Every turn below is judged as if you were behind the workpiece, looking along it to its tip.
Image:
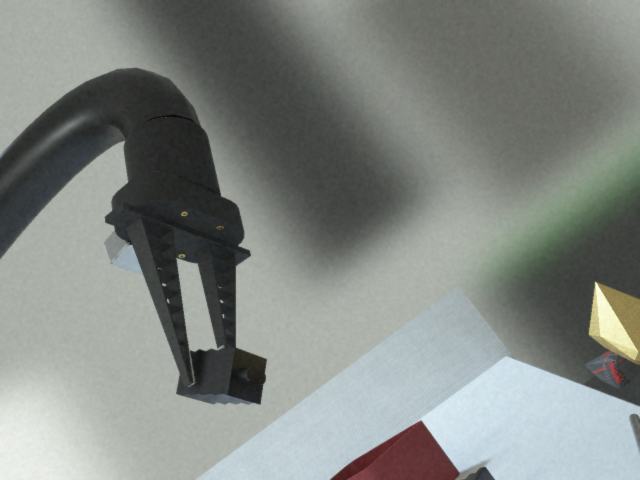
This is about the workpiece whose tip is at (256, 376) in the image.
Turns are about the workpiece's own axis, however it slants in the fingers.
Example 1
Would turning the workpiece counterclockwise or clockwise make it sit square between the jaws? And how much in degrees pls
Clockwise, 5°
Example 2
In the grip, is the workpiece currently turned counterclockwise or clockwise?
Counterclockwise
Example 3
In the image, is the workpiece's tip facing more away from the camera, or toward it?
Toward
